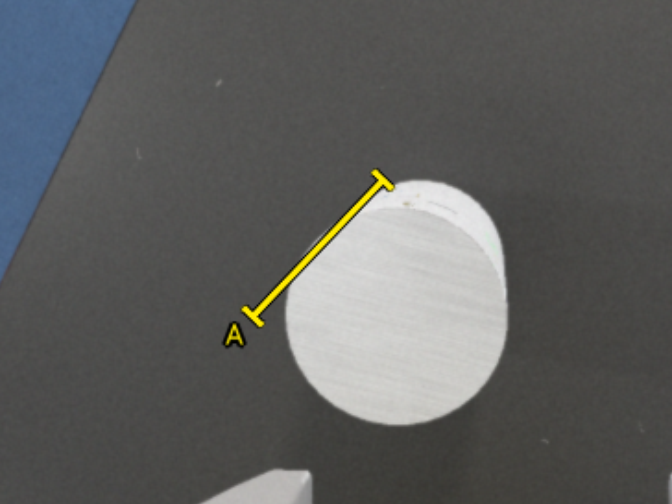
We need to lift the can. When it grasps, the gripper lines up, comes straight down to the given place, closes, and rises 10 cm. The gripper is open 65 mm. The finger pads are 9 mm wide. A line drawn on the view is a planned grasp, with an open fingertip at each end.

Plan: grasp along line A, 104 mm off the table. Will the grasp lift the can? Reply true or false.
false
